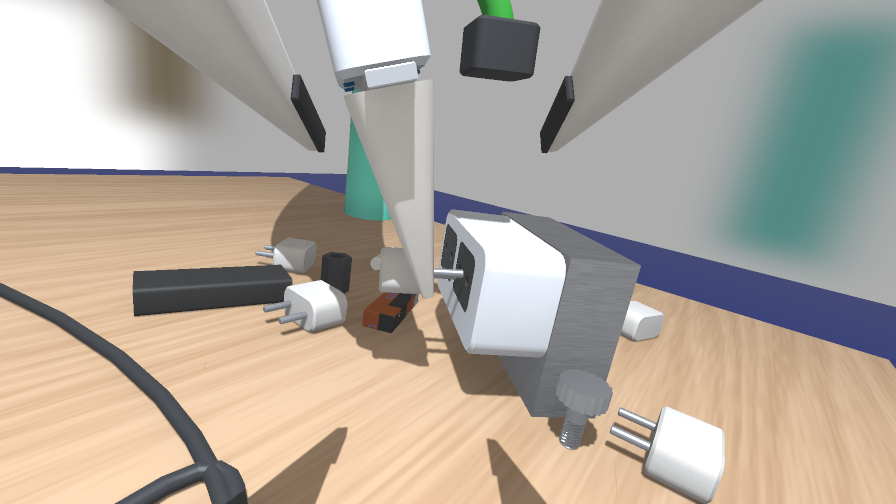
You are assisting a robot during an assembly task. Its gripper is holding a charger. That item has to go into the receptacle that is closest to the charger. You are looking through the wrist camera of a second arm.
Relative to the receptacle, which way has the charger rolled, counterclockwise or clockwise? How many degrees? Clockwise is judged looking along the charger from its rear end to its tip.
Counterclockwise, 23°
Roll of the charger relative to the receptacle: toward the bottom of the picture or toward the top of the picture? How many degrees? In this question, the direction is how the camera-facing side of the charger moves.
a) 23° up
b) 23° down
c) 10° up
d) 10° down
a
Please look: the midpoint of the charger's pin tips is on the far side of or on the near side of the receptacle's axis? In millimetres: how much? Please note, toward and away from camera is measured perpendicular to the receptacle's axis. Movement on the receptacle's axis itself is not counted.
Far side, 2.1 mm
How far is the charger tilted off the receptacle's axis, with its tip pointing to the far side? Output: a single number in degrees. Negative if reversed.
-3
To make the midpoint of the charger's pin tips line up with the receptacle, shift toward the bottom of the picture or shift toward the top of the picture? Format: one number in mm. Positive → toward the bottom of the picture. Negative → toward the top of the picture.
+0.1
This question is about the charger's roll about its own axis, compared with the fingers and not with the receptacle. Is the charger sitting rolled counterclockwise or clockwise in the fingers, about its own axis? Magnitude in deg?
Counterclockwise, 23°
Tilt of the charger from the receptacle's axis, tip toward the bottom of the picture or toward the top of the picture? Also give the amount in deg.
Up, 2°
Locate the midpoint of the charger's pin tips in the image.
(459, 274)
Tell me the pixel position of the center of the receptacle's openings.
(462, 275)
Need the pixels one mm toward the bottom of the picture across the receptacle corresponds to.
1.8
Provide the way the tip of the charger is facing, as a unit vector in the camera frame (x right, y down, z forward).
[0.99, 0.06, 0.14]
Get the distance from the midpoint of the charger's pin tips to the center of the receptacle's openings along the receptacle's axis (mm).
1.2 mm
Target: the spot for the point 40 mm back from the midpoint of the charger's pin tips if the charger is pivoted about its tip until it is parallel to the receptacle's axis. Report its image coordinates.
(387, 268)
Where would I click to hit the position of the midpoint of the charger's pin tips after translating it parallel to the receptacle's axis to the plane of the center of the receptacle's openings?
(461, 275)
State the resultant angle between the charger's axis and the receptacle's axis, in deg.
4°
